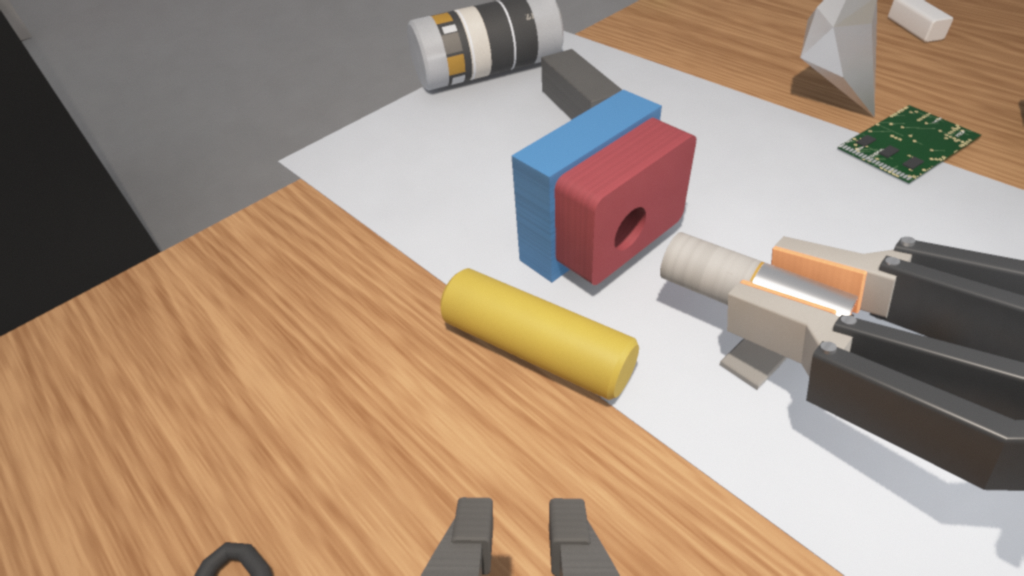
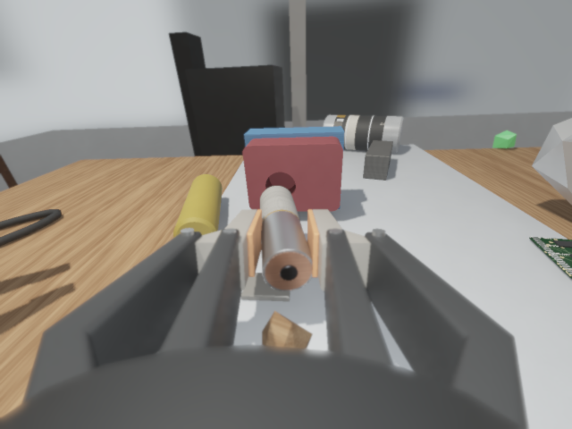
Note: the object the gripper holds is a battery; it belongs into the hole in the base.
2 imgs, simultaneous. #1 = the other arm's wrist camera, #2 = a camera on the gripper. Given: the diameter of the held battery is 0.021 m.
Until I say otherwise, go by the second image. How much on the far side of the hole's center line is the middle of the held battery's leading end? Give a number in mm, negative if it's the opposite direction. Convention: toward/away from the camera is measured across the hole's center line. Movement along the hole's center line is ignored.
1

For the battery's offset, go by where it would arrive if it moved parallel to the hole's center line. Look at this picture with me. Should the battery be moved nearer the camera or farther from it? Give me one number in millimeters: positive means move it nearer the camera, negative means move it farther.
+1 mm

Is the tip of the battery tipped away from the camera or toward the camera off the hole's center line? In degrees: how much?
away, 4°

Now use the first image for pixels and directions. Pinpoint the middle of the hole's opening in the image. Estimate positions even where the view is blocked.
(630, 229)

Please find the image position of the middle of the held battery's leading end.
(671, 255)

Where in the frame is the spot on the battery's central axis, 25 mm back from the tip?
(728, 277)

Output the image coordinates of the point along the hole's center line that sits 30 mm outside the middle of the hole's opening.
(687, 261)

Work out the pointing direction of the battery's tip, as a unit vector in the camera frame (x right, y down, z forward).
[-0.80, -0.38, 0.47]

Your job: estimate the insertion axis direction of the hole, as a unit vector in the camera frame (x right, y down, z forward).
[-0.68, -0.50, 0.54]

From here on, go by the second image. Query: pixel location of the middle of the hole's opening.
(280, 186)

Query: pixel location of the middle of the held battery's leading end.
(276, 201)

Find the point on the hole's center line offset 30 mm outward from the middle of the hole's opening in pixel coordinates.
(275, 205)

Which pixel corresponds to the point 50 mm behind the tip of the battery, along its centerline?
(283, 244)

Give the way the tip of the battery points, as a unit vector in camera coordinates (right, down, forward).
[-0.10, -0.45, 0.89]

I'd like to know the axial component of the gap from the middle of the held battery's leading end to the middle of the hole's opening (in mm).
22 mm

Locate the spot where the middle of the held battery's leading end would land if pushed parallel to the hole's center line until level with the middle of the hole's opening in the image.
(279, 187)

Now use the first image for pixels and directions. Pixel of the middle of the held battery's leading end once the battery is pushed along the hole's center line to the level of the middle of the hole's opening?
(629, 231)

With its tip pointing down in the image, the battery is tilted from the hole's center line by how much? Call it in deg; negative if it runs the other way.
9

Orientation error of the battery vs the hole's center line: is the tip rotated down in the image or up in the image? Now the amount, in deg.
down, 9°
